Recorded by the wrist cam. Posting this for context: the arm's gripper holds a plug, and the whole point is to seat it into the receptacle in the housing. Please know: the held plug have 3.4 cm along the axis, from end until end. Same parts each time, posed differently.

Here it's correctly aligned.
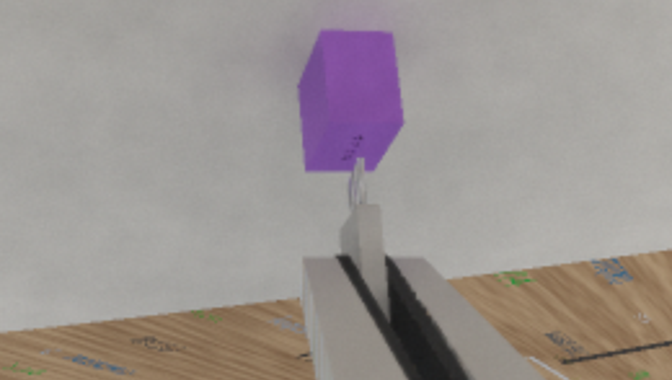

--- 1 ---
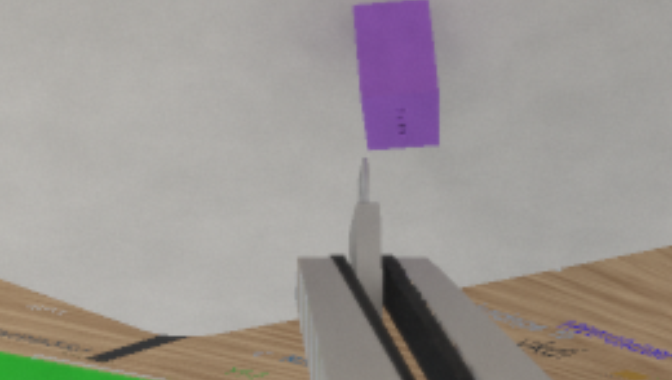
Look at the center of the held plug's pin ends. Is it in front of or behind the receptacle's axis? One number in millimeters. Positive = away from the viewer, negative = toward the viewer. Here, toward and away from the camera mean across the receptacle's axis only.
6.0
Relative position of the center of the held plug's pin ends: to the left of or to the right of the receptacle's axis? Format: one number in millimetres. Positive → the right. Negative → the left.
-6.3
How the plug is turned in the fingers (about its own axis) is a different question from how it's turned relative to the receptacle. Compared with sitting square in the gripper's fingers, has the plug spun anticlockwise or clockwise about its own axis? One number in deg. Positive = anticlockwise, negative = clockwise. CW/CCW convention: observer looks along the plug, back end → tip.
8
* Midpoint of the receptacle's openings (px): (401, 122)

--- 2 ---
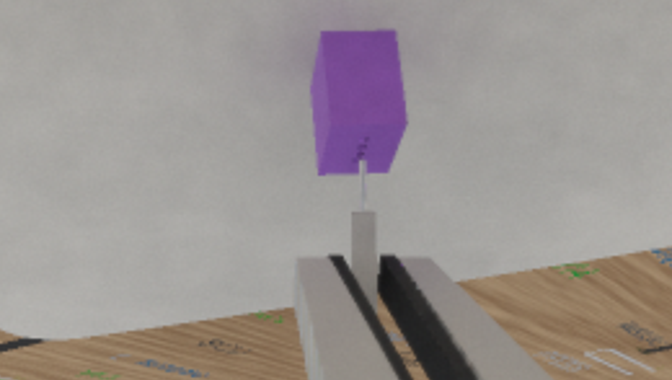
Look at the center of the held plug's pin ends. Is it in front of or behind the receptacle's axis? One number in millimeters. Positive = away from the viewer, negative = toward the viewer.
0.0
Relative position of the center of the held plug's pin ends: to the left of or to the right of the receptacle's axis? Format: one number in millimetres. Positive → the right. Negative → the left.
0.0
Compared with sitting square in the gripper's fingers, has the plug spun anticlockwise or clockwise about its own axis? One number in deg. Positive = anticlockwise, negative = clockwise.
15
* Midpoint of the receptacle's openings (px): (360, 150)

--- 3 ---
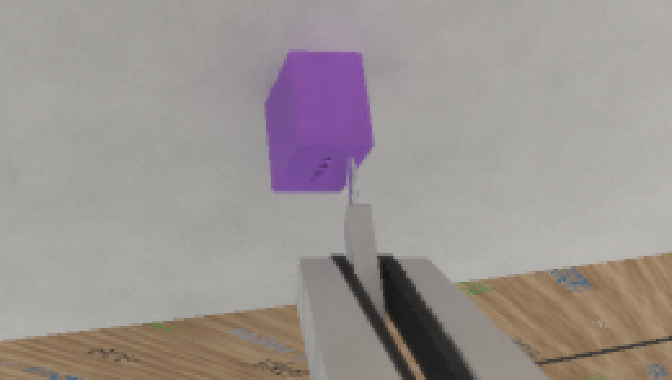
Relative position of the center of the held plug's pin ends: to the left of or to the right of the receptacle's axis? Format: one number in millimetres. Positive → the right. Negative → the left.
4.3
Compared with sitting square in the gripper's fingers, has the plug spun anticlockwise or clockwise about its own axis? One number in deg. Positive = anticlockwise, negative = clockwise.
11
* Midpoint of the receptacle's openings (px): (321, 169)
